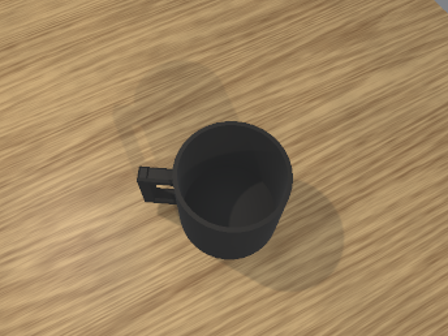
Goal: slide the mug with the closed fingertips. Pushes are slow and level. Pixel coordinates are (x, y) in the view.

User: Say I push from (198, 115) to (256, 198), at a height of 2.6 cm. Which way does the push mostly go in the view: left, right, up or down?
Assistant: down

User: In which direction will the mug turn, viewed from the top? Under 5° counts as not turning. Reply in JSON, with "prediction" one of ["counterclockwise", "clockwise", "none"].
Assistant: {"prediction": "clockwise"}
